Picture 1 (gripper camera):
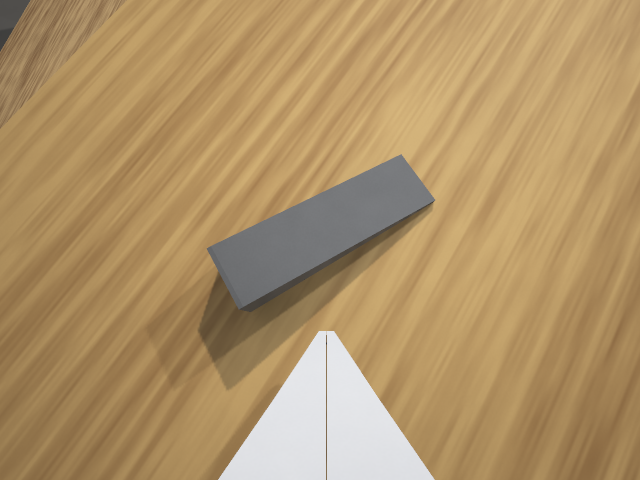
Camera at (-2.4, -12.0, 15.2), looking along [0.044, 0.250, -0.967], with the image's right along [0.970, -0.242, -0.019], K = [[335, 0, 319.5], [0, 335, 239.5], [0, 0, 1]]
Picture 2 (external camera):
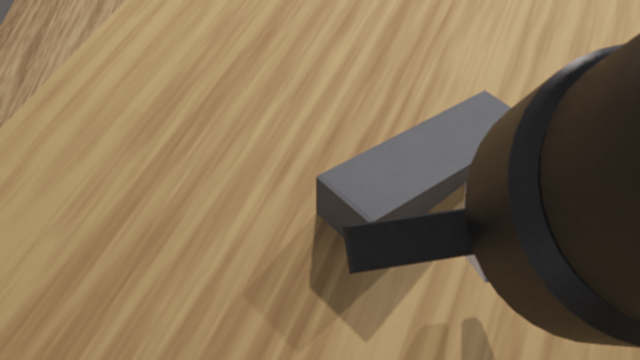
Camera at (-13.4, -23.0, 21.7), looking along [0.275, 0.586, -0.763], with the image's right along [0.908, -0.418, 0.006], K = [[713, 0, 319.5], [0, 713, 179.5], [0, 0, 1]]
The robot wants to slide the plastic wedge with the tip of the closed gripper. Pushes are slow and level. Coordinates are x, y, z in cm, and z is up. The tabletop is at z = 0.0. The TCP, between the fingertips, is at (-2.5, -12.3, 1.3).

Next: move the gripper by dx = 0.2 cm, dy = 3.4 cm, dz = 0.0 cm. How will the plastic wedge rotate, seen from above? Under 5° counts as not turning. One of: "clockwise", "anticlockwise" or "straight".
straight

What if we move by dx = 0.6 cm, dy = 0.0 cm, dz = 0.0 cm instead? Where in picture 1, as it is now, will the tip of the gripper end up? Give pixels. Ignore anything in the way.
(340, 335)

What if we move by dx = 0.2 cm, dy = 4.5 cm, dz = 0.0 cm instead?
(306, 230)

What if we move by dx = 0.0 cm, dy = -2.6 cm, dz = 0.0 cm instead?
(343, 405)
